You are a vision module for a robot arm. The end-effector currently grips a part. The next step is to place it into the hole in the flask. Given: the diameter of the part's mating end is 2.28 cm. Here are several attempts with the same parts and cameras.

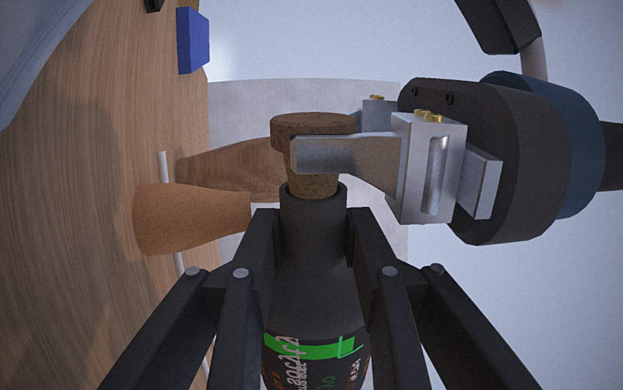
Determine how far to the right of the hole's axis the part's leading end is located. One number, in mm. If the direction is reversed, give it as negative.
0.0

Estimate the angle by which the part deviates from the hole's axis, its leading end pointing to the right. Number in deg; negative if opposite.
0

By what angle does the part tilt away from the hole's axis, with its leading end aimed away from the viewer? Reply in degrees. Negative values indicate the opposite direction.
0

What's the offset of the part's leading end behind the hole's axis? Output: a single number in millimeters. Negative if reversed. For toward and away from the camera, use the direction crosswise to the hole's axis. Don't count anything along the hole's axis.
-2.3
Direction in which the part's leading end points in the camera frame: [0.01, 0.92, 0.40]

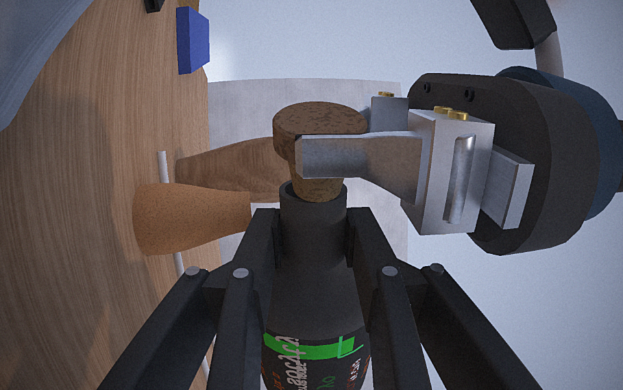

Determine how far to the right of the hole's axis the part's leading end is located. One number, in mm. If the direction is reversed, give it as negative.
1.6

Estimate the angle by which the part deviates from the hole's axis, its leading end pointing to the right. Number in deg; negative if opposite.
-2

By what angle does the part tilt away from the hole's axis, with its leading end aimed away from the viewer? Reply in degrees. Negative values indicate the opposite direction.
16

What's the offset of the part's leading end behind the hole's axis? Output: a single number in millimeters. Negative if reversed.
-5.2
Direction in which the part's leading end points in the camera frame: [-0.02, 0.77, 0.63]
